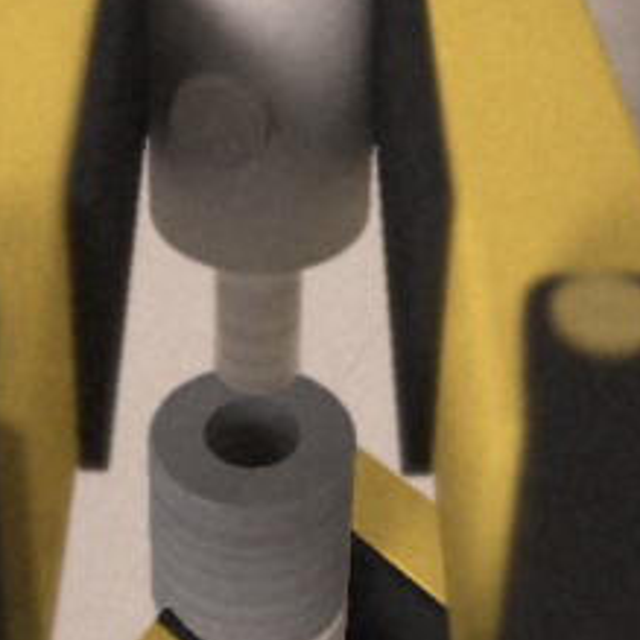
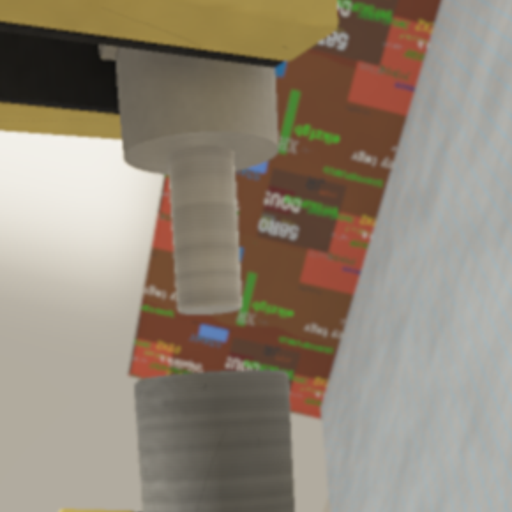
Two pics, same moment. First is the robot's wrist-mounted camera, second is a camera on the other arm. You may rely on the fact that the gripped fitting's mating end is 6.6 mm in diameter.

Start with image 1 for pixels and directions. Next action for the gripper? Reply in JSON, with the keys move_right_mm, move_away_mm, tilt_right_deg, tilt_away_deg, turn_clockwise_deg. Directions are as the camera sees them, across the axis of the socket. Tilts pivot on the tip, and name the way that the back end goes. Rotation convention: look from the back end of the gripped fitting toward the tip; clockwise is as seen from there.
{"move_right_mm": -0.3, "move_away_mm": -0.2, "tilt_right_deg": 0, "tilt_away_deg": 0, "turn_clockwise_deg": 0}
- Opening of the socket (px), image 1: [252, 432]
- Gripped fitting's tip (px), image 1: [256, 365]
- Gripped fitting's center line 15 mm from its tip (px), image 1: [259, 205]
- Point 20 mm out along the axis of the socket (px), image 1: [256, 226]
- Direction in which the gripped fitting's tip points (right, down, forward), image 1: [-0.02, 0.86, 0.52]
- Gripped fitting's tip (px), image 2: [209, 310]
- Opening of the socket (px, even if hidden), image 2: [211, 377]
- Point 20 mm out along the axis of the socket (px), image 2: [199, 174]
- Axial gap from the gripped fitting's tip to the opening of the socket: 0.67 cm
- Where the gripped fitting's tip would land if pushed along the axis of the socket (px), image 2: [213, 376]
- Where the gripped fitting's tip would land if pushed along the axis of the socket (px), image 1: [255, 431]
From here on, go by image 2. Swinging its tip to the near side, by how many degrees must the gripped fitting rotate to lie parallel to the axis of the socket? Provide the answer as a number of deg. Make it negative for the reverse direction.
0
